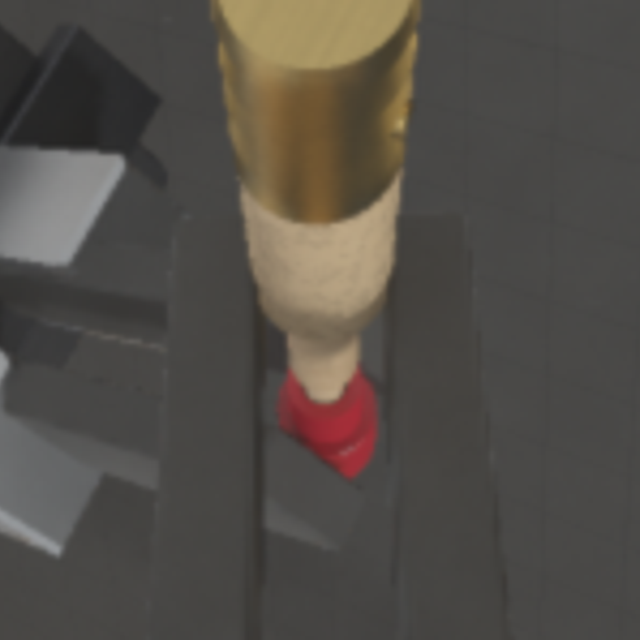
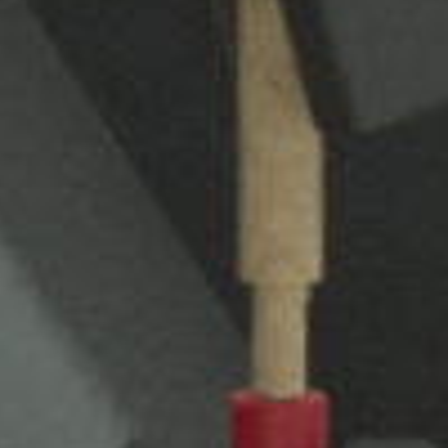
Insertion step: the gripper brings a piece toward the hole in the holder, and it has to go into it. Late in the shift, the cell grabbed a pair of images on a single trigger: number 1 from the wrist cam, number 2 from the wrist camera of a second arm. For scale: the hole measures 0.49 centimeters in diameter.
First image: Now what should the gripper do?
It's lined up and straight, so guide it straight in.

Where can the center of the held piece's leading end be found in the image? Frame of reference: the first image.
[324, 382]

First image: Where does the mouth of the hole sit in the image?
[324, 381]

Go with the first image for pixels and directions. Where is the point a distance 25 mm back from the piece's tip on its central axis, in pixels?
[322, 311]

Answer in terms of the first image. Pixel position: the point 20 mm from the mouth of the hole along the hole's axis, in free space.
[319, 323]

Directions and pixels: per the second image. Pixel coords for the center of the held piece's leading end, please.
[279, 394]

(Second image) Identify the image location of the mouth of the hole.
[277, 396]

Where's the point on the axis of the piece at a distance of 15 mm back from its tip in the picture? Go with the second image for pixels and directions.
[280, 213]

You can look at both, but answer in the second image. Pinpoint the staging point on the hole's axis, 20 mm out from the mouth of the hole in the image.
[277, 154]

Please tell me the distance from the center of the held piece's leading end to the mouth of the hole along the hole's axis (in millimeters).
0.2 mm

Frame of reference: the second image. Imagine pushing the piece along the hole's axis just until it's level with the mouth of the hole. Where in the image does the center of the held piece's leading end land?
[279, 396]

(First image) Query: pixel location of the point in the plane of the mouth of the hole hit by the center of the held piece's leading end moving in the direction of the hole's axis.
[324, 382]

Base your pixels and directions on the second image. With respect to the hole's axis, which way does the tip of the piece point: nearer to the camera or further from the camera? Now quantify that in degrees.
nearer, 1 deg
